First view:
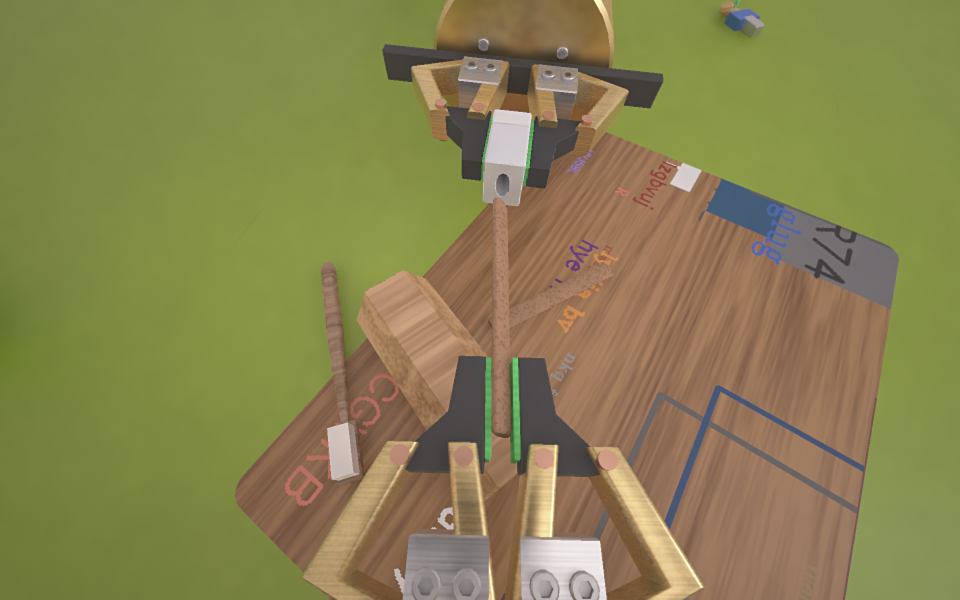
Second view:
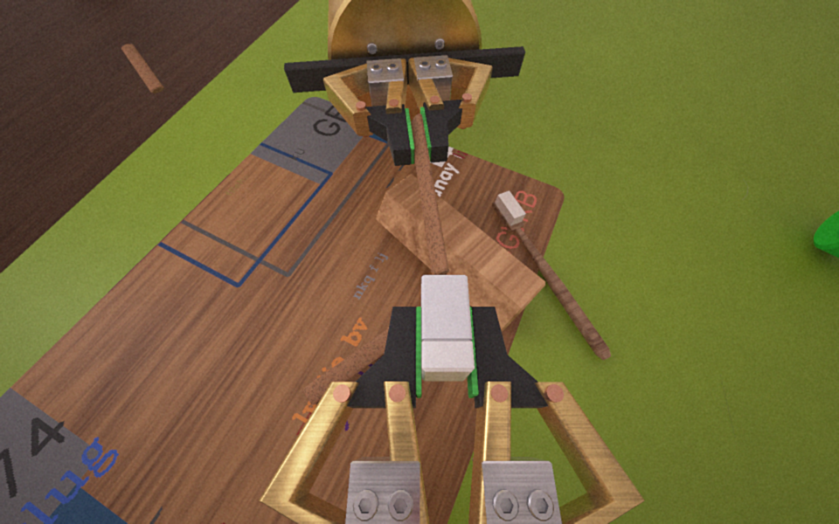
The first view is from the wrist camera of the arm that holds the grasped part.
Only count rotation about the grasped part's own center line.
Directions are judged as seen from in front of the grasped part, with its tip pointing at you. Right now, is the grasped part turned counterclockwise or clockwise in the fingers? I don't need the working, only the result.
Clockwise
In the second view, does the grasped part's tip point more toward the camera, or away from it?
Toward
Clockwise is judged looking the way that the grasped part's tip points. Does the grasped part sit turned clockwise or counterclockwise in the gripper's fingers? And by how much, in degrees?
Counterclockwise, 21°
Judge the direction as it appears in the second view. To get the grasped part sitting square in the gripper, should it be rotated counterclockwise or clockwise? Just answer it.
Counterclockwise
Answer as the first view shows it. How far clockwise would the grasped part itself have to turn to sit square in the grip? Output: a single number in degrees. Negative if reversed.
21
